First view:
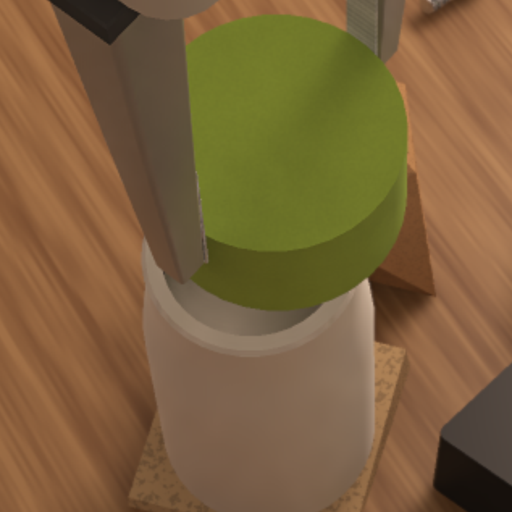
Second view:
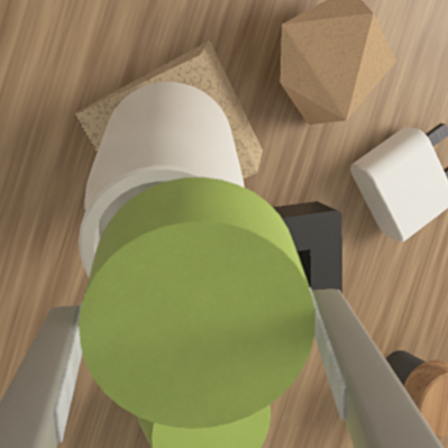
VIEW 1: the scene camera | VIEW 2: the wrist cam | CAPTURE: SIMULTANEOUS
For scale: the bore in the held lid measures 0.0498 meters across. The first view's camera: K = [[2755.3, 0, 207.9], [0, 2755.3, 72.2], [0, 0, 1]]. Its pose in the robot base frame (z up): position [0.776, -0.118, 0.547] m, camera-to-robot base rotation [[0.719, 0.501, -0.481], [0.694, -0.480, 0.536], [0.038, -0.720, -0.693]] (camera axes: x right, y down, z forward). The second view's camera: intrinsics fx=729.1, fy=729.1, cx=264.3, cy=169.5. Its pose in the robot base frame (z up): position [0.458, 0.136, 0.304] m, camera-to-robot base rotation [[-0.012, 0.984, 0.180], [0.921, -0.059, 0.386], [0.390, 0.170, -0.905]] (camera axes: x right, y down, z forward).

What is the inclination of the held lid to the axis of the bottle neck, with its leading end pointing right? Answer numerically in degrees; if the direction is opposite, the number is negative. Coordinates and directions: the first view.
0

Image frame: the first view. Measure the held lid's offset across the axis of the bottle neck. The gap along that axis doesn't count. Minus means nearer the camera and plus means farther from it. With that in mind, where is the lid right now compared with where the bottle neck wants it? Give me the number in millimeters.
+5.7 mm
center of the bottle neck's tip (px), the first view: (251, 252)
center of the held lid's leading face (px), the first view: (279, 194)
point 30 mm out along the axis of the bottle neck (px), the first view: (245, 191)
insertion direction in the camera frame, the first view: [0.06, 0.47, 0.88]
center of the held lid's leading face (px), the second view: (196, 271)
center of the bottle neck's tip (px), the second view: (164, 245)
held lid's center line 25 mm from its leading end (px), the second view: (198, 319)
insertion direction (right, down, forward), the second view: [-0.11, -0.32, 0.94]
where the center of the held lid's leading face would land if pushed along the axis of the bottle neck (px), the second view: (195, 247)
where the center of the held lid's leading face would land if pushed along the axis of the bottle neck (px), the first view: (281, 225)
